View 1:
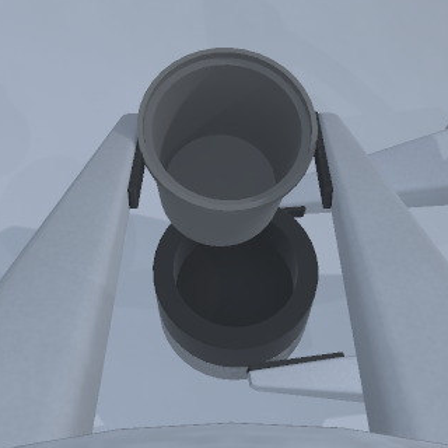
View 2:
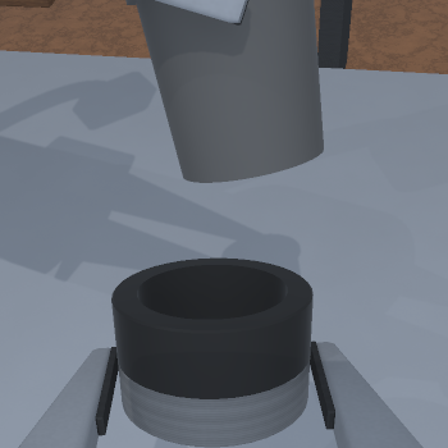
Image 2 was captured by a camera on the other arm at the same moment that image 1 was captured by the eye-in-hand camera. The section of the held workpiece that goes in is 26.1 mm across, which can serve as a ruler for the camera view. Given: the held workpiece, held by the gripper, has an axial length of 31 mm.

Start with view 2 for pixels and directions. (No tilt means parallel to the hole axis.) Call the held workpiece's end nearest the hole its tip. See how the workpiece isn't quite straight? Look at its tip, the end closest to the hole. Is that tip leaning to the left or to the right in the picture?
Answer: Right

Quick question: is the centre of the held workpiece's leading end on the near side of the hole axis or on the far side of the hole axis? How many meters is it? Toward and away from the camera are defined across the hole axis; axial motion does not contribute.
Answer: far side, 0.0029 m

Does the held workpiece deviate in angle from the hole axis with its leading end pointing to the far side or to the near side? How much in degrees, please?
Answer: far side, 1 degree

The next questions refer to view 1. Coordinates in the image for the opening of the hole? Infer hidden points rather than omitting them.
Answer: (235, 265)

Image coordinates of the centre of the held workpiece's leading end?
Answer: (220, 187)

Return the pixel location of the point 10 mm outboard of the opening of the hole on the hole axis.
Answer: (236, 247)

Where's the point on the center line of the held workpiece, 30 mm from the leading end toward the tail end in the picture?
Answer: (227, 126)

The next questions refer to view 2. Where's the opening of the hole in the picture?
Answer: (212, 289)

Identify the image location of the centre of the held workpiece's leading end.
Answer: (252, 161)

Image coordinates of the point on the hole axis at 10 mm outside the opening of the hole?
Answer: (210, 239)

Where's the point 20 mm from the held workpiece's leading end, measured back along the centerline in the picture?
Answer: (232, 42)

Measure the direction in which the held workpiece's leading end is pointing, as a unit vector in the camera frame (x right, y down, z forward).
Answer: [0.20, 0.87, 0.45]

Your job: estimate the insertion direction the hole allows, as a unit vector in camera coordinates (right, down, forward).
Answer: [0.02, 0.89, 0.45]

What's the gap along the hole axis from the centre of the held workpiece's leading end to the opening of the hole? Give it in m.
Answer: 0.0237 m

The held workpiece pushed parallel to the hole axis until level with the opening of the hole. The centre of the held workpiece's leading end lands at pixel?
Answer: (251, 283)

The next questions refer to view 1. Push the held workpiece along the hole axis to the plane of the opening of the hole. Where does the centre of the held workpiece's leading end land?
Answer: (219, 237)

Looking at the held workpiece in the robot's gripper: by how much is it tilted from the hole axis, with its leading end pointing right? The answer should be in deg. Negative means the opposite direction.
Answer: -3

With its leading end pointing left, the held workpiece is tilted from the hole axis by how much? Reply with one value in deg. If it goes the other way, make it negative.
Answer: 3
